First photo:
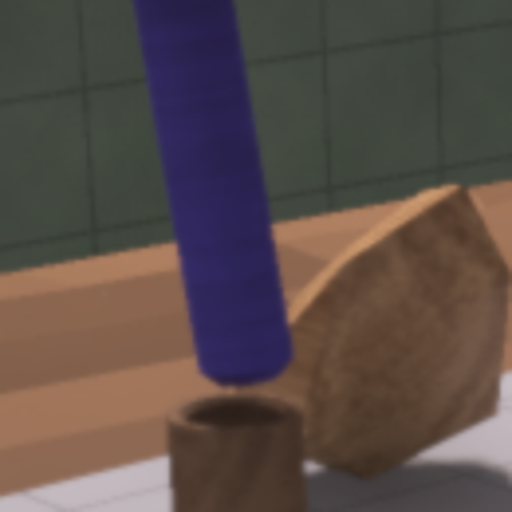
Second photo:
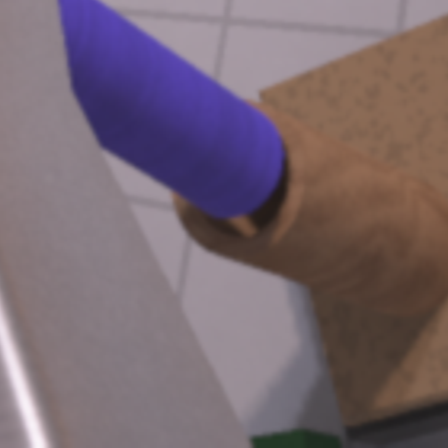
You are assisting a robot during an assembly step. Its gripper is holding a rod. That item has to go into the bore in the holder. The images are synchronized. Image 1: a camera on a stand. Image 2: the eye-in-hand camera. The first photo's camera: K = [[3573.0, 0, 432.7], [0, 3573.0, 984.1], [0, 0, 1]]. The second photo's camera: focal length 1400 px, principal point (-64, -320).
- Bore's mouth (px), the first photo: (234, 410)
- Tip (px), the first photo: (249, 379)
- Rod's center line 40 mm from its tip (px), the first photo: (194, 64)
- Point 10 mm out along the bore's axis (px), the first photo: (230, 334)
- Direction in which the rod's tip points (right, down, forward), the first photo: [0.15, 0.92, 0.37]
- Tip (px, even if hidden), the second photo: (243, 168)
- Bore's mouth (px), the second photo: (235, 176)
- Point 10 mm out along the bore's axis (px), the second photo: (187, 157)
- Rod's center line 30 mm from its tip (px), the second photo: (79, 61)
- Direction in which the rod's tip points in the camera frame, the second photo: [0.67, 0.54, 0.52]
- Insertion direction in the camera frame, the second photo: [0.66, 0.44, 0.61]
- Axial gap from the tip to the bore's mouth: 3.4 mm
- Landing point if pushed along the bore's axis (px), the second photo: (259, 174)
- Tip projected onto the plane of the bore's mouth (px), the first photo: (250, 405)
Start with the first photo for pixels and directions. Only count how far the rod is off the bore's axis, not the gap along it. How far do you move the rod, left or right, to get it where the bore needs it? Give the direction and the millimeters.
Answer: 2.1 mm left
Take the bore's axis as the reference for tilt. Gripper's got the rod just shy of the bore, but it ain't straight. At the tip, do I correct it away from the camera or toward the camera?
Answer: Away
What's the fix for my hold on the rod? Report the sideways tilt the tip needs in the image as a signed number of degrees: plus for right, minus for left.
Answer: -7°
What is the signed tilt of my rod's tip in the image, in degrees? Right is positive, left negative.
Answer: 7°
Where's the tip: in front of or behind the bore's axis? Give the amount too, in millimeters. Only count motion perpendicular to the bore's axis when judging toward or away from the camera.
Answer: Behind, 2.3 mm
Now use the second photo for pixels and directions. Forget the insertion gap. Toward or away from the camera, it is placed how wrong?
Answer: Too much toward the camera
